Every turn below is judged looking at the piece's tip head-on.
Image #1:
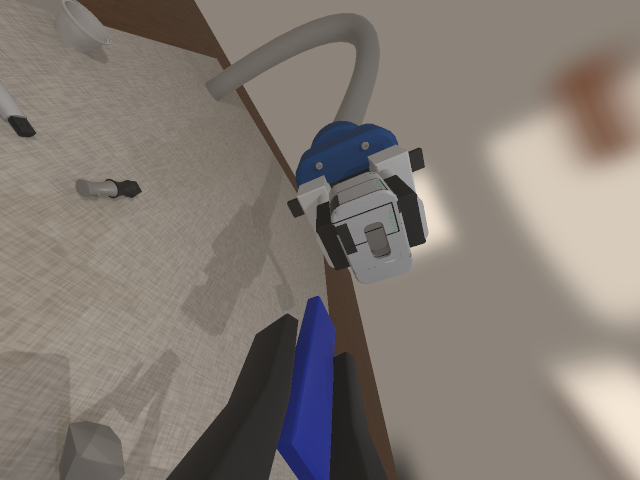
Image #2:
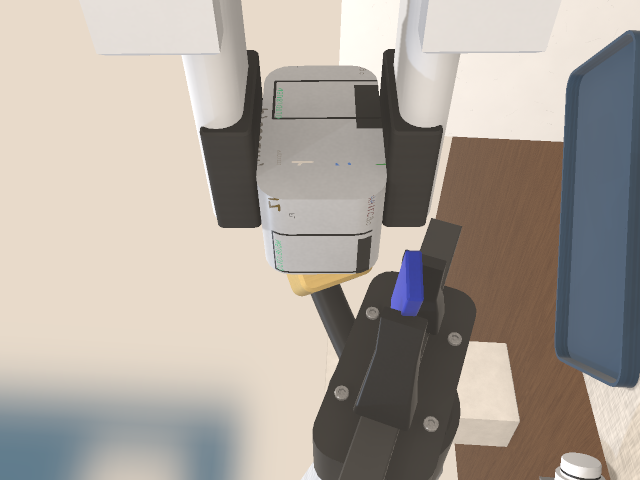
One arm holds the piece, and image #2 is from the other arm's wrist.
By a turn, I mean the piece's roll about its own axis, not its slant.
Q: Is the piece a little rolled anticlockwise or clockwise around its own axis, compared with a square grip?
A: Anticlockwise
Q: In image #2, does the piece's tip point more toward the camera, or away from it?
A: Toward
